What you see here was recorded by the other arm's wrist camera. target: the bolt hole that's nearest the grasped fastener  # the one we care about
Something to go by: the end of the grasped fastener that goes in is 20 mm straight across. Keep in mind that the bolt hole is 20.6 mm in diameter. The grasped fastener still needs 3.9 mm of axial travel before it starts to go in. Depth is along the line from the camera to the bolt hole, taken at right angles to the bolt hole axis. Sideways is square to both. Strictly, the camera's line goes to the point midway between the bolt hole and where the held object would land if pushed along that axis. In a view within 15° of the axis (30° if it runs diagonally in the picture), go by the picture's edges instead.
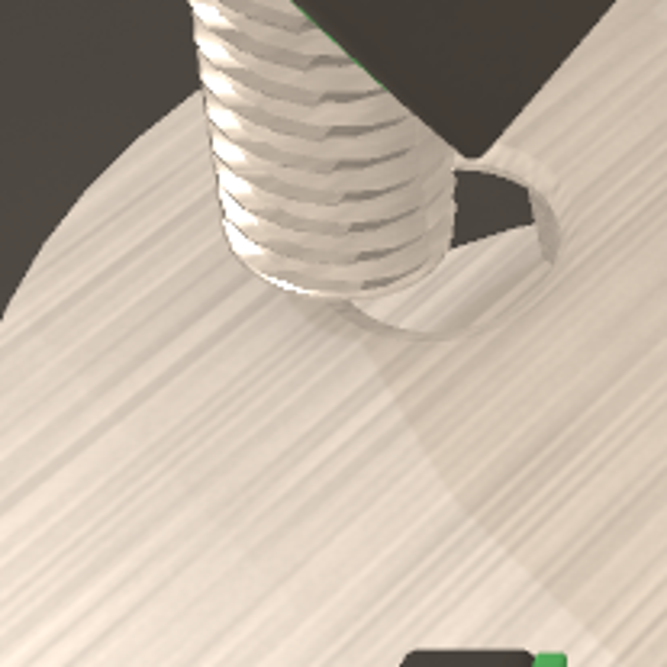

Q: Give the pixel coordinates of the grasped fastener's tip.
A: (340, 229)
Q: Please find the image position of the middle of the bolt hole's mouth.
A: (443, 236)
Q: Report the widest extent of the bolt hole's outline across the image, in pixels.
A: 231 px
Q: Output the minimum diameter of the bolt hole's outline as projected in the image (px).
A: 167 px
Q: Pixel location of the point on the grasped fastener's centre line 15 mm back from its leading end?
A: (328, 86)
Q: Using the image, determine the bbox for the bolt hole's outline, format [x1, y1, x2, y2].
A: [329, 154, 557, 324]
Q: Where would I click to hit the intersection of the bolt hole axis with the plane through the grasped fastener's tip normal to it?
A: (435, 205)
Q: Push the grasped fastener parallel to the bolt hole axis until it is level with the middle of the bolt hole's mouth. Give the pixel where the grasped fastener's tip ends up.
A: (350, 259)
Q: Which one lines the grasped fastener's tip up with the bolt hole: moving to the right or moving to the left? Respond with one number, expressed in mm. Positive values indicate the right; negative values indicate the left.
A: 8
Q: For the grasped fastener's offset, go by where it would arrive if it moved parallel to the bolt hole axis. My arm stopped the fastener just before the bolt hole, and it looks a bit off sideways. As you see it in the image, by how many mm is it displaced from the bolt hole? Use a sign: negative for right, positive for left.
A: +8 mm
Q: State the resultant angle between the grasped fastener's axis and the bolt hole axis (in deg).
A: 11°
